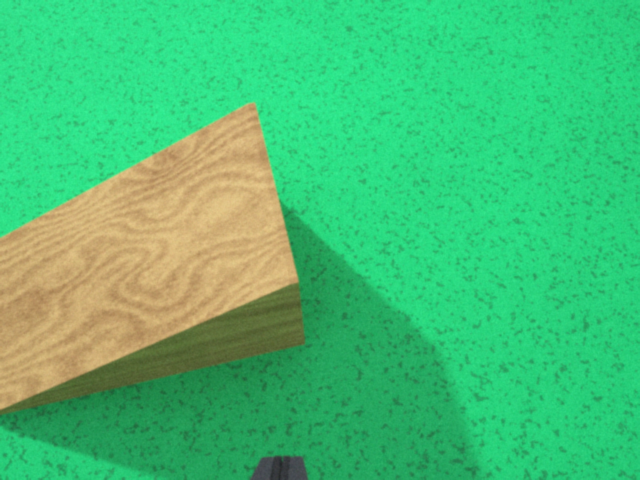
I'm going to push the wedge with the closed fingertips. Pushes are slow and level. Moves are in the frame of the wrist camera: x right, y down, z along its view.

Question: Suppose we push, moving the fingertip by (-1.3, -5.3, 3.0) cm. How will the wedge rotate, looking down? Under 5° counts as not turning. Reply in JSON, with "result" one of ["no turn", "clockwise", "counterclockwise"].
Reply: {"result": "counterclockwise"}

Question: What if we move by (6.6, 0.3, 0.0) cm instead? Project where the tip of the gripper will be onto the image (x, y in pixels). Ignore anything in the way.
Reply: (577, 477)

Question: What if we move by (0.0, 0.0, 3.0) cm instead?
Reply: (289, 423)

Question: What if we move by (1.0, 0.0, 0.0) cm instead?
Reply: (326, 463)
